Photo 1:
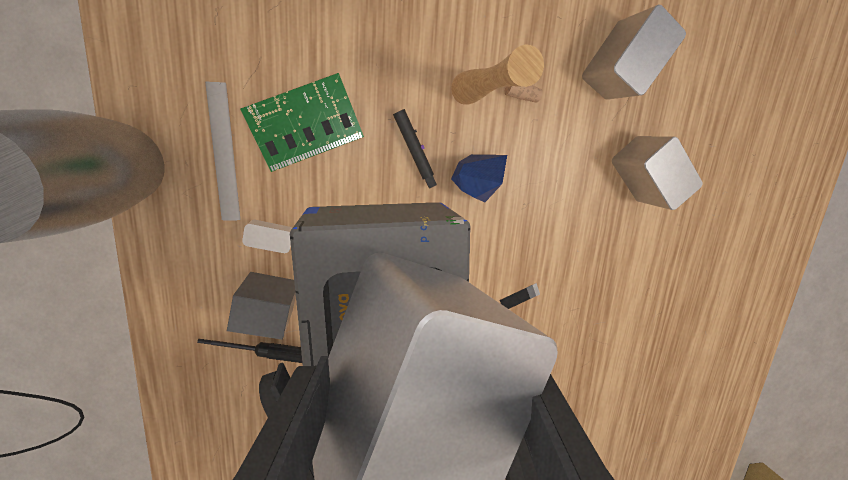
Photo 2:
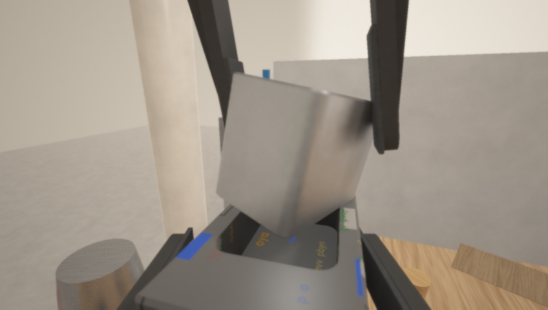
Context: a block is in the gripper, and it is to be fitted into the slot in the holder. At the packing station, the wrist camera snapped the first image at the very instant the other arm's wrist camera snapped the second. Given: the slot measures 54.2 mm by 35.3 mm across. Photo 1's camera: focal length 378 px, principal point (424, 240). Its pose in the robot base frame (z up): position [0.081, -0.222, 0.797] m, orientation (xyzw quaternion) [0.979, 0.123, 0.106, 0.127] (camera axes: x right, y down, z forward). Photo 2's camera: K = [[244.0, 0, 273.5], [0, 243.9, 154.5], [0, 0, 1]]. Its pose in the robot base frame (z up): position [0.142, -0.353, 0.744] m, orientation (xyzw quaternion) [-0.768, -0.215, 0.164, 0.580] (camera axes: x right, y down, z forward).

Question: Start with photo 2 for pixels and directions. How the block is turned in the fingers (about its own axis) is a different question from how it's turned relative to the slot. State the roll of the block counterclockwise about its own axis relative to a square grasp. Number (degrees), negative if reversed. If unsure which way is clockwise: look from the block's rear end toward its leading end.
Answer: -23
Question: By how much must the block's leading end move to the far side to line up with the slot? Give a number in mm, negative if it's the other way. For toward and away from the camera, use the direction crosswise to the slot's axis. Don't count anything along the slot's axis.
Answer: -5.2
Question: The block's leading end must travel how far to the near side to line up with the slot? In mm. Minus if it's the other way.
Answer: +5.2
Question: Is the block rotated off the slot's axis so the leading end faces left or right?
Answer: Left
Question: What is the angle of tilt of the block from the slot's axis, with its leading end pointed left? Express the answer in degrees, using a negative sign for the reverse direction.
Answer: +12
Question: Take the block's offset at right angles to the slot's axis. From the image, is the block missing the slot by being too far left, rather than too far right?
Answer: No
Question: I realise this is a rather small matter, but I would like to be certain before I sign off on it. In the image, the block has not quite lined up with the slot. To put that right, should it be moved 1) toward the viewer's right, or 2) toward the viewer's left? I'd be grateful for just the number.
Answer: 2
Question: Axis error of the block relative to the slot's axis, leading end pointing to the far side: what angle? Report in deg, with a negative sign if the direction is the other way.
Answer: +2
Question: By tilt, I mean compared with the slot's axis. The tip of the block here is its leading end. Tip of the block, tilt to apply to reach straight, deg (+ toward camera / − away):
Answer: 2°
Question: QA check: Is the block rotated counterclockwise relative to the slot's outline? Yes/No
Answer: No
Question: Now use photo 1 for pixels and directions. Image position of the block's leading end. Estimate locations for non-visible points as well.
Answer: (390, 349)
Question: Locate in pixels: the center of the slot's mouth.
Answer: (389, 356)
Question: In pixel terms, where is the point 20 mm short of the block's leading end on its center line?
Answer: (414, 391)
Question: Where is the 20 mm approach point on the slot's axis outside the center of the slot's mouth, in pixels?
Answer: (397, 400)
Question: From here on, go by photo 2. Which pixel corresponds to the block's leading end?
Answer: (292, 194)
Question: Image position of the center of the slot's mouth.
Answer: (289, 213)
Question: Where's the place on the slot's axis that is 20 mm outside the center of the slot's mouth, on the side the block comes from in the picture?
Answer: (290, 160)
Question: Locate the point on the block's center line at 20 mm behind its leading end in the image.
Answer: (304, 144)
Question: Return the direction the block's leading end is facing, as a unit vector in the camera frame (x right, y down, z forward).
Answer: [-0.20, 0.94, 0.28]
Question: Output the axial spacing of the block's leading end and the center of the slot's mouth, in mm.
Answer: 4.9
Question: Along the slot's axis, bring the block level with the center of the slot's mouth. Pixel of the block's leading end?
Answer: (291, 206)
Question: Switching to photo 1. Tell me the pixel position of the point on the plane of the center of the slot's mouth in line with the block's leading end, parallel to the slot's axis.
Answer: (388, 340)
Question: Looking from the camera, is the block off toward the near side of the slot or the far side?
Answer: Near side
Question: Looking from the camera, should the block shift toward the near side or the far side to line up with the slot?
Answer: Far side
